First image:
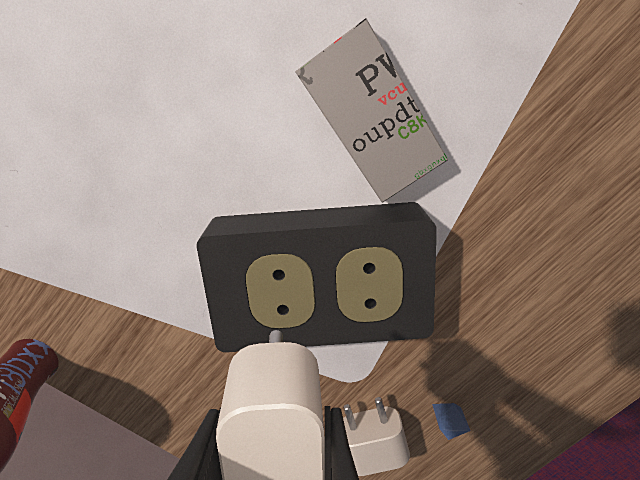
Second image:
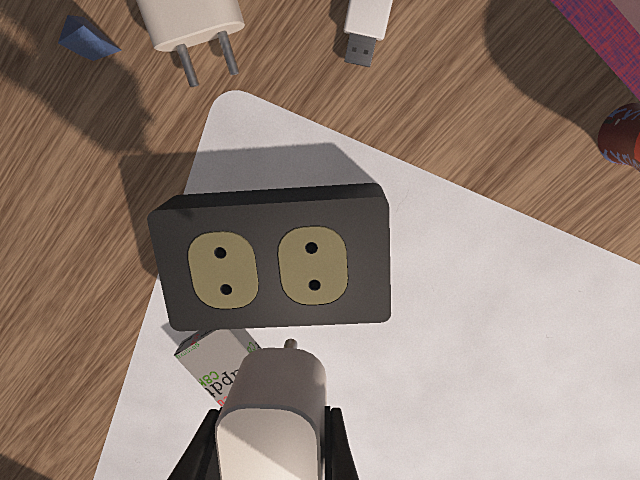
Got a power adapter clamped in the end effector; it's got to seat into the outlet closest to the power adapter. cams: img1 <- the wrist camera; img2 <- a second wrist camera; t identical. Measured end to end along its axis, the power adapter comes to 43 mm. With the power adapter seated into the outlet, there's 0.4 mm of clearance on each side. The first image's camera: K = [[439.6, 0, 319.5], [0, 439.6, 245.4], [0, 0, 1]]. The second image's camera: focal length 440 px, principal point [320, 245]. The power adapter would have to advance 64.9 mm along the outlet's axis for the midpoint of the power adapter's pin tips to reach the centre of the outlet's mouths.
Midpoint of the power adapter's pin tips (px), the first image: [278, 358]
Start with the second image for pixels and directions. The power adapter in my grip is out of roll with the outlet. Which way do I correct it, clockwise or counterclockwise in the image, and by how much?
Counterclockwise, by 3°.
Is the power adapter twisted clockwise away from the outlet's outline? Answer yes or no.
Yes
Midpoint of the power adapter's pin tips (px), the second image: [292, 367]
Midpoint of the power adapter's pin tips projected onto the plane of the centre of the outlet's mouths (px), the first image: [287, 274]
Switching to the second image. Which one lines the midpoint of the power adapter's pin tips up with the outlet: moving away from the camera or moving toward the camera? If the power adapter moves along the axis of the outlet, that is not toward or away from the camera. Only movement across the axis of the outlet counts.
Toward
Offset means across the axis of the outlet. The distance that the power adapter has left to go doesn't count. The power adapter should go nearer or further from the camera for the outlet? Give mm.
Nearer, 10 mm.
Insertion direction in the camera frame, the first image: [-0.02, -0.37, 0.93]
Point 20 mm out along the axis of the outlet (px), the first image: [277, 314]
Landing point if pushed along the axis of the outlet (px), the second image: [305, 285]
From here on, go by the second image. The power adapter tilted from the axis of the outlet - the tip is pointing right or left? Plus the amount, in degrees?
Right, 2°
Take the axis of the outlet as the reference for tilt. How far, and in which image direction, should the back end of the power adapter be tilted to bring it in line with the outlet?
2° to the right
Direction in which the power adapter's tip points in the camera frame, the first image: [-0.06, -0.39, 0.92]
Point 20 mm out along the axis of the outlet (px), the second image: [310, 285]
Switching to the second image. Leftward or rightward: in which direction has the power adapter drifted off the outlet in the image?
Leftward
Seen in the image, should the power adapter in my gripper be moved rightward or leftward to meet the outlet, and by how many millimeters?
Rightward, 2 mm
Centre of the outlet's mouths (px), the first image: [280, 292]
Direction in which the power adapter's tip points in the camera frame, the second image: [0.08, -0.33, 0.94]
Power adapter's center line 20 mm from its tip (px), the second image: [283, 407]
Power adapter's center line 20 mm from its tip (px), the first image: [276, 401]
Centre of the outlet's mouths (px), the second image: [313, 266]
